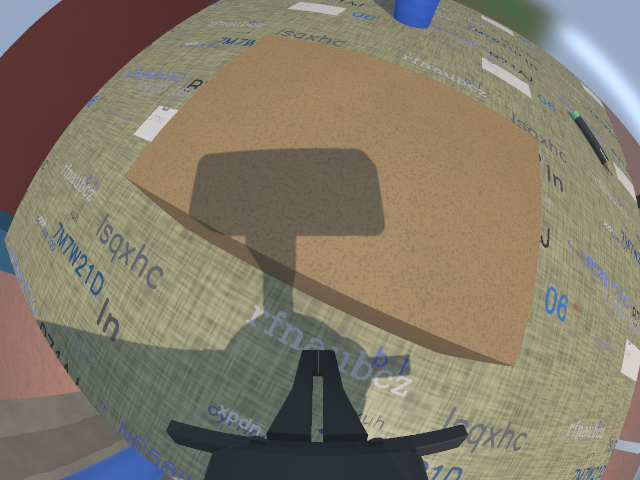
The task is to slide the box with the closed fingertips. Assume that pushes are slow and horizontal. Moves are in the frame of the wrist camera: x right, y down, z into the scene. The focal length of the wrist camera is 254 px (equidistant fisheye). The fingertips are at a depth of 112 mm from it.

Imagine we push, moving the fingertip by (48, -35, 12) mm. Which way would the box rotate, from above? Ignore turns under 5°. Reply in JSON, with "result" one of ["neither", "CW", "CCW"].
{"result": "CCW"}
